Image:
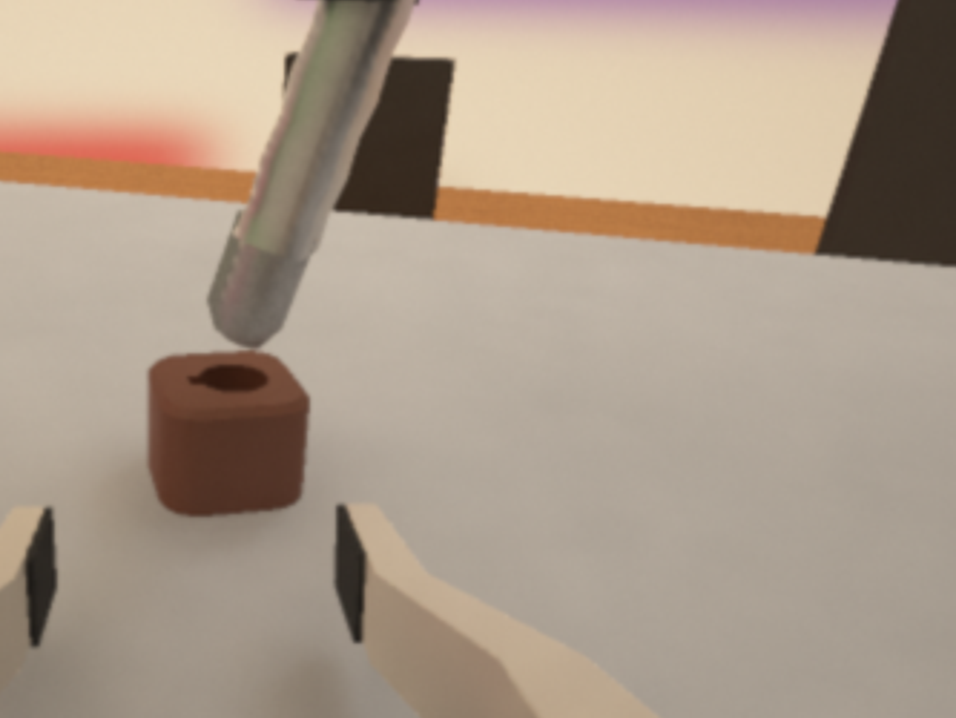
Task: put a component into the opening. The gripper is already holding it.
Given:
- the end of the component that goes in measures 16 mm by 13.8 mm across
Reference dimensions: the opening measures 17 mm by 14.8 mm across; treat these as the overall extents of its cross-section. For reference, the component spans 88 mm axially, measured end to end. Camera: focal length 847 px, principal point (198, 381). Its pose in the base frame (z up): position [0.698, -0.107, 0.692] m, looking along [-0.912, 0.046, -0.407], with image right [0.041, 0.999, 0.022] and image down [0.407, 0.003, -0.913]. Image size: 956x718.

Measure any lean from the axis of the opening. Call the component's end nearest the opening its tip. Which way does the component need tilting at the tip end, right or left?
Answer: Right
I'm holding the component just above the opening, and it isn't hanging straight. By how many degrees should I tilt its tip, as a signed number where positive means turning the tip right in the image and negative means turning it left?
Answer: 17°
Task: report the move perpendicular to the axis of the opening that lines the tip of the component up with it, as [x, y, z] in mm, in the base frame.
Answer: [-3.9, -0.8, 0.0]
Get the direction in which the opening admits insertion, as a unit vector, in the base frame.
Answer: [0.00, 0.00, -1.00]
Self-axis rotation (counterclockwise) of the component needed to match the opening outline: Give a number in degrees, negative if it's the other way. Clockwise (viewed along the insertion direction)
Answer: 31
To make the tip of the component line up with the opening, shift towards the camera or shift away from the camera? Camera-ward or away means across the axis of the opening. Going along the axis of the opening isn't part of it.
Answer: away
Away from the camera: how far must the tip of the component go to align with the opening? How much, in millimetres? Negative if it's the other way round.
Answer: 3.8
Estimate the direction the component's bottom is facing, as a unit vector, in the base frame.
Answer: [0.02, -0.30, -0.95]
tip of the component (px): (241, 339)
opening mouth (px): (233, 377)
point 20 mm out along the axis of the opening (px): (237, 286)
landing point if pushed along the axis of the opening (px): (239, 385)
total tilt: 18°
